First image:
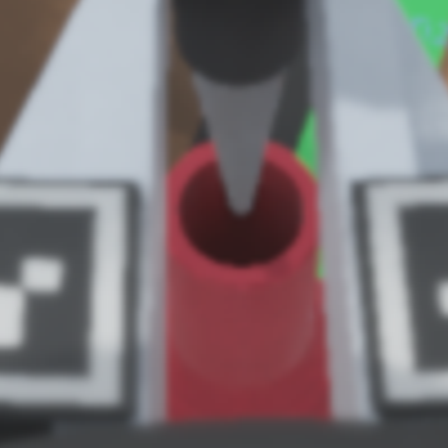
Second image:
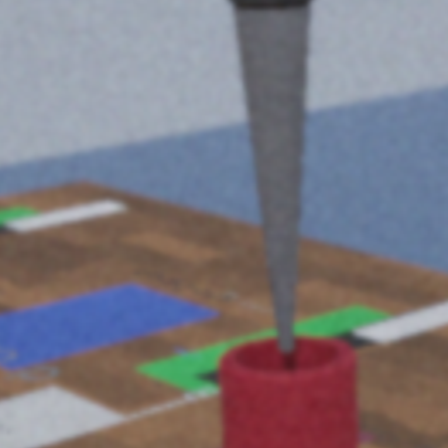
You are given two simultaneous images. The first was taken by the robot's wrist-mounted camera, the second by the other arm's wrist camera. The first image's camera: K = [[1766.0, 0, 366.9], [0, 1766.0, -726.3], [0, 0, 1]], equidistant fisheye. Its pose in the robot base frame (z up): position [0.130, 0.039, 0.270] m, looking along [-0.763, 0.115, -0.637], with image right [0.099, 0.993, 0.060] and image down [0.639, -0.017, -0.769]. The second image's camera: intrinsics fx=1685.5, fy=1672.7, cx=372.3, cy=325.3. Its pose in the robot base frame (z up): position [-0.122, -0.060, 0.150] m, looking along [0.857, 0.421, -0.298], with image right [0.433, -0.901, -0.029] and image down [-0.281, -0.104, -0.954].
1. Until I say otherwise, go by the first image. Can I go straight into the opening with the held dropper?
Yes. It's lined up and straight, so push it straight in.
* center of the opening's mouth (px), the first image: (241, 210)
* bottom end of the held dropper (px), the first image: (241, 205)
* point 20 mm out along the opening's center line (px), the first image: (241, 144)
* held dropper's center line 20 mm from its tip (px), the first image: (239, 138)
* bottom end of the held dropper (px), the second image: (285, 348)
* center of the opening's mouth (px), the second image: (287, 354)
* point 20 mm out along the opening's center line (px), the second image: (280, 207)
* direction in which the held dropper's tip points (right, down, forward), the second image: [0.02, 0.95, 0.30]
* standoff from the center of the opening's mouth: 0.9 mm
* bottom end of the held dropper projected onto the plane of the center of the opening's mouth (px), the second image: (286, 355)
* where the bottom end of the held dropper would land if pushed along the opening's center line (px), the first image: (241, 208)
